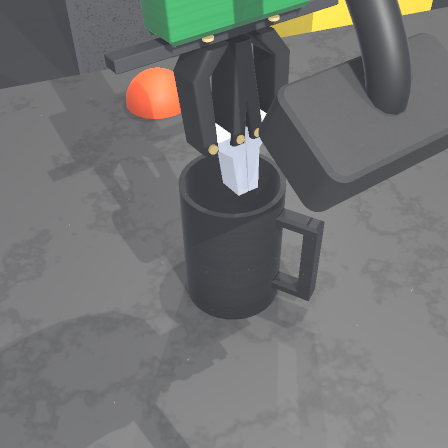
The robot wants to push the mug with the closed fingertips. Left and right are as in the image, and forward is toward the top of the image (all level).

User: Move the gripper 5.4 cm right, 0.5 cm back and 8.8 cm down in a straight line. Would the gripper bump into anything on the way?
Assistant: No
